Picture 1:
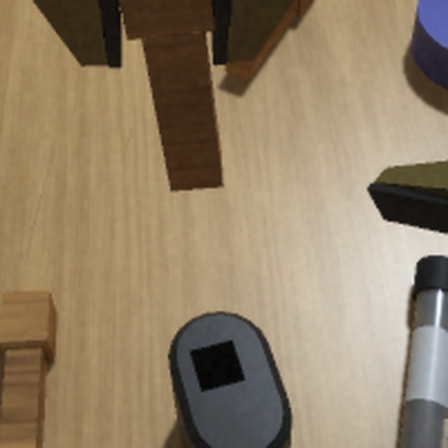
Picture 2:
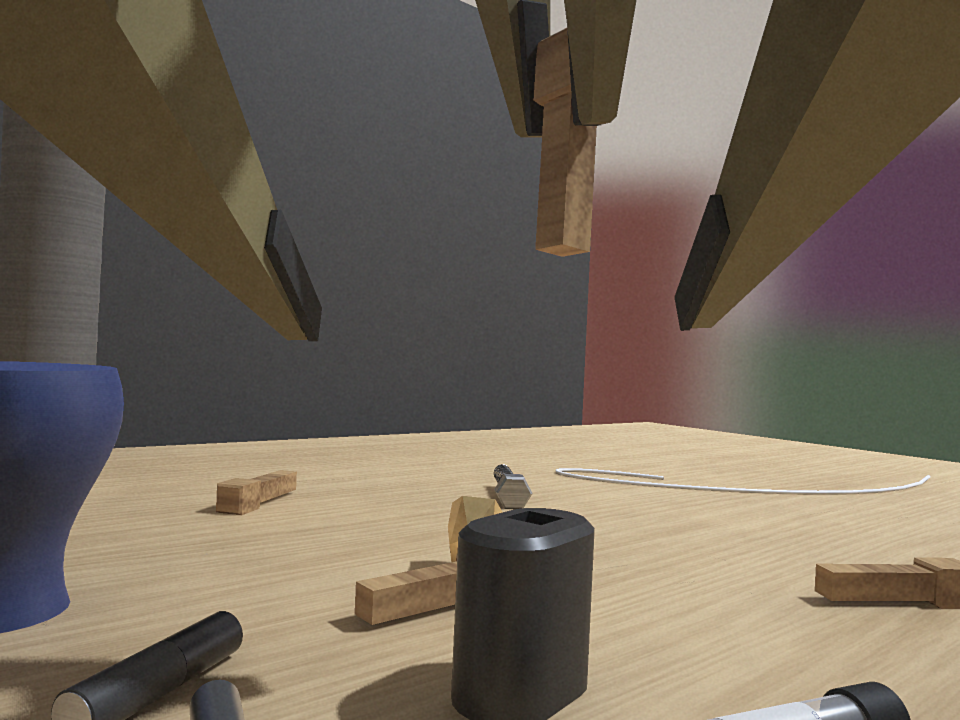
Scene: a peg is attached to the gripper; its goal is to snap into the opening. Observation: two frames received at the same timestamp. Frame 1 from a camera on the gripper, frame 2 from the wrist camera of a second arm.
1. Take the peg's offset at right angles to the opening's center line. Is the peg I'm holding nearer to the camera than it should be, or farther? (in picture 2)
It's farther than it should be.
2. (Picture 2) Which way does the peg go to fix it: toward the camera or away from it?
Toward the camera, 5.4 mm.
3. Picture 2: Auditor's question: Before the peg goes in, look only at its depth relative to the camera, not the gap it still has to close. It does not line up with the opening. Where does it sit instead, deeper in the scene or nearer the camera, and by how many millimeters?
Deeper in the scene, 5.4 mm
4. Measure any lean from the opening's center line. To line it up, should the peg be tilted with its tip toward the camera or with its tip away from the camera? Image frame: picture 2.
Tilt it 5° with its tip away from the camera.
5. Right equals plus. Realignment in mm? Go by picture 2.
-3.6 mm
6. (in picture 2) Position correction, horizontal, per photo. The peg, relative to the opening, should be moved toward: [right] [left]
Left
